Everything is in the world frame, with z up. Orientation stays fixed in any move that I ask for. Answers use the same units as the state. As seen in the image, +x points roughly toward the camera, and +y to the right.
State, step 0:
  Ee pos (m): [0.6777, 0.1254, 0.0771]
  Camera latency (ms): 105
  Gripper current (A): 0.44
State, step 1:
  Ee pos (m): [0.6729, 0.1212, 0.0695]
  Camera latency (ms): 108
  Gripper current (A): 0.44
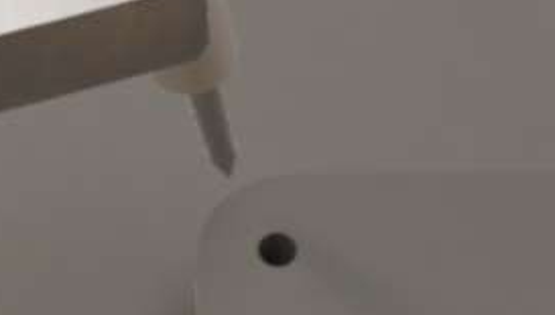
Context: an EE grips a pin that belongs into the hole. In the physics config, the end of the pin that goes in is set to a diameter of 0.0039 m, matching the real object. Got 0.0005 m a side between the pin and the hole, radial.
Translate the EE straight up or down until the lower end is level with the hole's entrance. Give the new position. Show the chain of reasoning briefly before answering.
Now at [0.6729, 0.1212, 0.0695]
Move by [0.0000, 0.0000, -0.0039]
x: 0.6729 + 0.0000 = 0.6729
y: 0.1212 + 0.0000 = 0.1212
z: 0.0695 - 0.0039 = 0.0656
Answer: [0.6729, 0.1212, 0.0656]
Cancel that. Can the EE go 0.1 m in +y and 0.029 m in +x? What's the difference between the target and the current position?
[0.0290, 0.1000, 0.0000]
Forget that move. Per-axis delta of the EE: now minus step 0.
[-0.0048, -0.0042, -0.0076]
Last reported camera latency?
108 ms
